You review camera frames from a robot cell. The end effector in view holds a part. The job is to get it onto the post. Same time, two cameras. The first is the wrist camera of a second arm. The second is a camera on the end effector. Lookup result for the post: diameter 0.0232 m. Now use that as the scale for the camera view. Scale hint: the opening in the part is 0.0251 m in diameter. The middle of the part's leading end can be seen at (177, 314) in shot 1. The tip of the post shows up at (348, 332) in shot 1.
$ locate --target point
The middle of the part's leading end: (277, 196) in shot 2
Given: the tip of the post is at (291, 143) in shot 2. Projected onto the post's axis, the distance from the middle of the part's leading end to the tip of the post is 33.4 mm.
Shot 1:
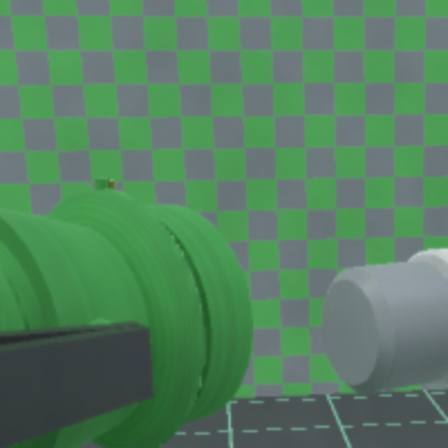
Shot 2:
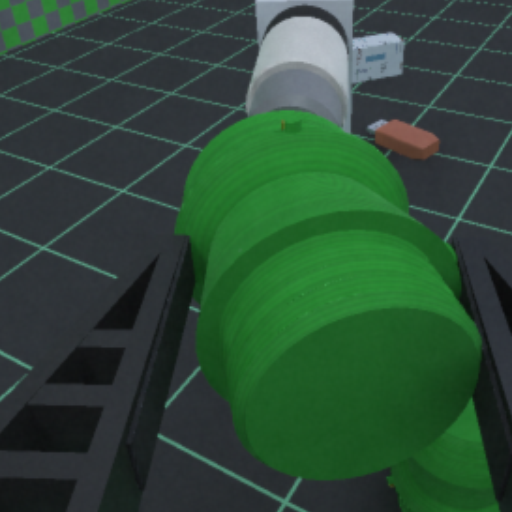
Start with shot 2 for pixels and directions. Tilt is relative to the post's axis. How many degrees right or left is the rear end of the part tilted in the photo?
17° right.
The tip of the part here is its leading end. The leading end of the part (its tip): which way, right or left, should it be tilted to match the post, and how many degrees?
Right, 17°
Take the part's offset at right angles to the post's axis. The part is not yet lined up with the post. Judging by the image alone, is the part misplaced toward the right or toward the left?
Toward the left
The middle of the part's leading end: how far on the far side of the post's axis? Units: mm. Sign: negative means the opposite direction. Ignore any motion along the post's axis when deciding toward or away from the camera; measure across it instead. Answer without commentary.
-6.9
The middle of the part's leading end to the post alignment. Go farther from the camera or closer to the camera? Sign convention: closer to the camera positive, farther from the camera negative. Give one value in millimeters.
-6.9
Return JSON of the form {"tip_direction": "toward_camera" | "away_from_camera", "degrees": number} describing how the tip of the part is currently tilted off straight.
{"tip_direction": "away_from_camera", "degrees": 5}
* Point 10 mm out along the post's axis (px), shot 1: (301, 339)
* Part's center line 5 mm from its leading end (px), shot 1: (153, 317)
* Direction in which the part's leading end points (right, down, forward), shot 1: [0.62, -0.23, 0.75]
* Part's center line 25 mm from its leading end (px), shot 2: (312, 277)
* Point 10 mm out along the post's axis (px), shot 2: (288, 164)
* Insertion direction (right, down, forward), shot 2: [0.07, -0.58, 0.81]
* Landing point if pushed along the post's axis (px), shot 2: (289, 116)
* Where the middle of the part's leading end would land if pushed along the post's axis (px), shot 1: (347, 294)
